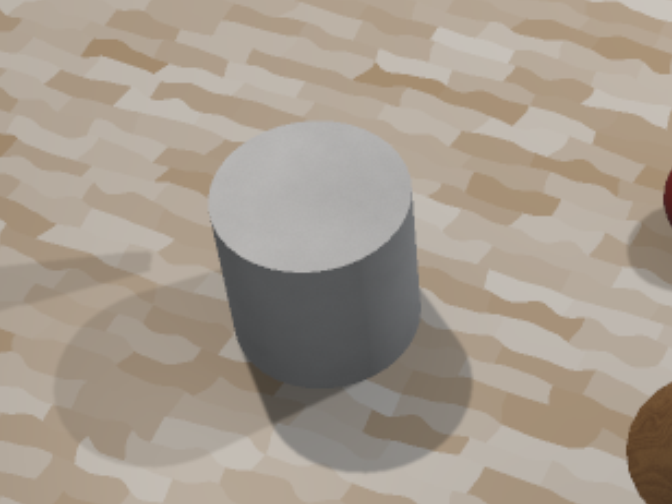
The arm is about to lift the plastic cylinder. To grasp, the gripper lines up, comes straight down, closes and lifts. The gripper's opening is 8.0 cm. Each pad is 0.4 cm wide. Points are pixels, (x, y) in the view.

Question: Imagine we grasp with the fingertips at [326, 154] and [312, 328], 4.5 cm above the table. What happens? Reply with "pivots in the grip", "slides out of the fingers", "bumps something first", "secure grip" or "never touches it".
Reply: secure grip
